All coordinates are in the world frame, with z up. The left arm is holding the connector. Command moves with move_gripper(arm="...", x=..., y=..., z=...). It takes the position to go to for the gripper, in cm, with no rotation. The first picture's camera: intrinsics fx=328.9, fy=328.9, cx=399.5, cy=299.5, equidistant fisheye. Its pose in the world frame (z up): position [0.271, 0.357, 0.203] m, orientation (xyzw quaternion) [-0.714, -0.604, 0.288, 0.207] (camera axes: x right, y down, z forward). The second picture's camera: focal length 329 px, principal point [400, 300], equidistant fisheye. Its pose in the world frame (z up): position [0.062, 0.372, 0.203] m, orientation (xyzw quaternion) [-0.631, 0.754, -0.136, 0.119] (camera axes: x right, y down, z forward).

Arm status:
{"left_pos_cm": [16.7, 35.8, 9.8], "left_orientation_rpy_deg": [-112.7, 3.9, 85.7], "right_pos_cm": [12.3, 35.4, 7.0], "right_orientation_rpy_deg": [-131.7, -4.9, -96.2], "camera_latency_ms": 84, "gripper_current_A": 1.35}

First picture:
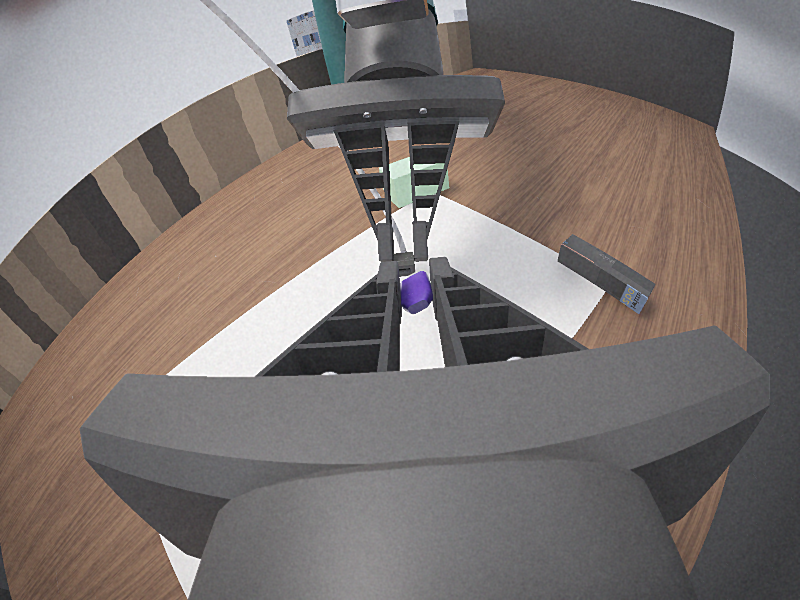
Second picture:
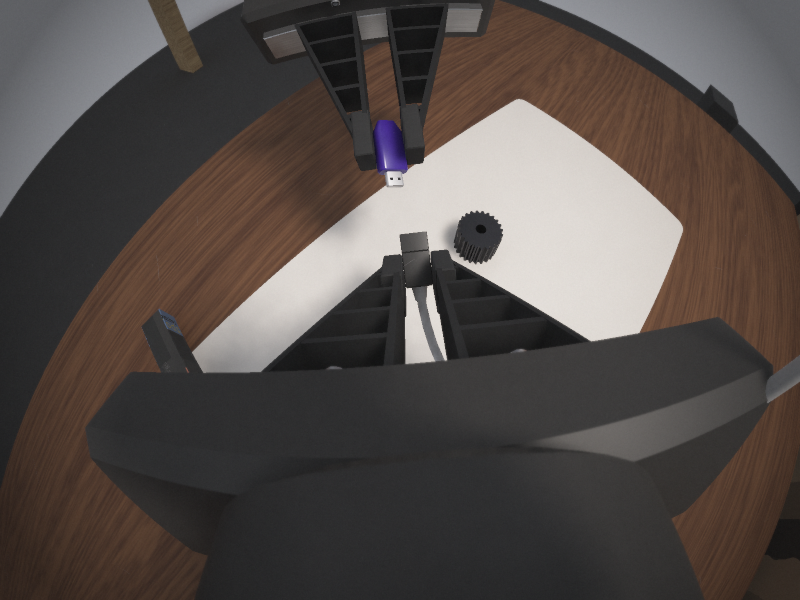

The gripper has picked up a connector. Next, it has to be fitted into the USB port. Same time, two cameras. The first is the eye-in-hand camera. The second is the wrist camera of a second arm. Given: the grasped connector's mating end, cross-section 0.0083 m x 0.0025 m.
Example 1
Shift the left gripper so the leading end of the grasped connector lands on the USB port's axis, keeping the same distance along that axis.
move_gripper(arm="left", x=16.9, y=35.2, z=9.3)

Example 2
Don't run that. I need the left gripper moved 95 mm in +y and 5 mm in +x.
move_gripper(arm="left", x=17.2, y=45.3, z=9.8)
